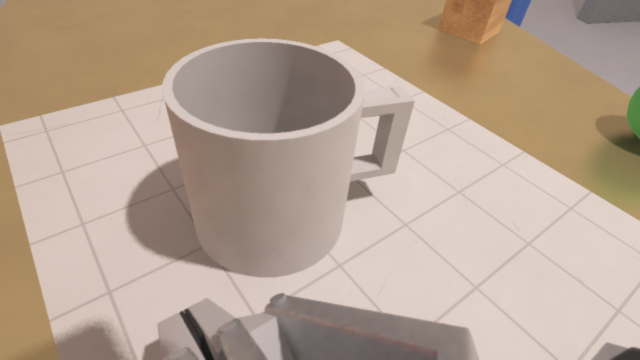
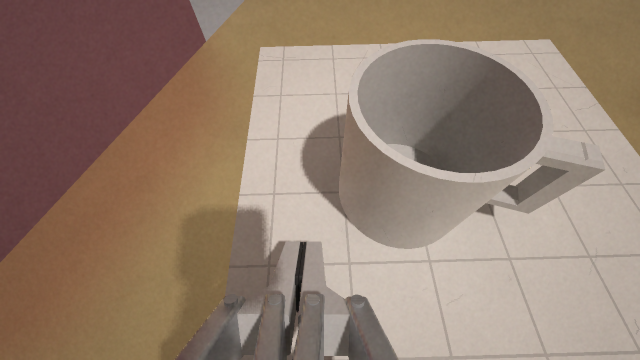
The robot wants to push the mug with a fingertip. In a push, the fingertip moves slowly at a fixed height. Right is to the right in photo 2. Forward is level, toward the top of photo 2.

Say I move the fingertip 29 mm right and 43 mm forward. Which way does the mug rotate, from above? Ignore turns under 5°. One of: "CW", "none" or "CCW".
CW
